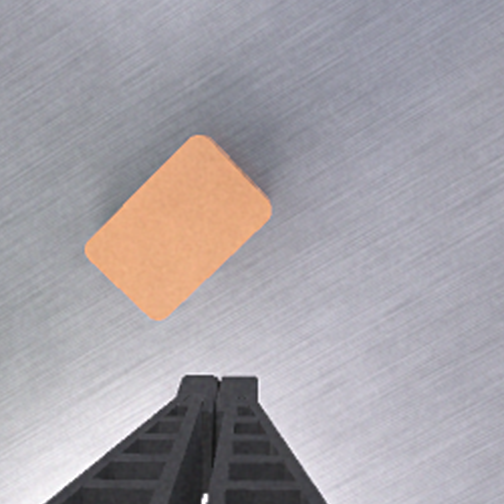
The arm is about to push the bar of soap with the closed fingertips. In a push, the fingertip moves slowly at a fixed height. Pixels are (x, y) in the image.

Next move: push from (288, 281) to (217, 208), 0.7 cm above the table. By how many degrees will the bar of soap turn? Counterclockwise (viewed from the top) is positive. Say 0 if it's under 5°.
31
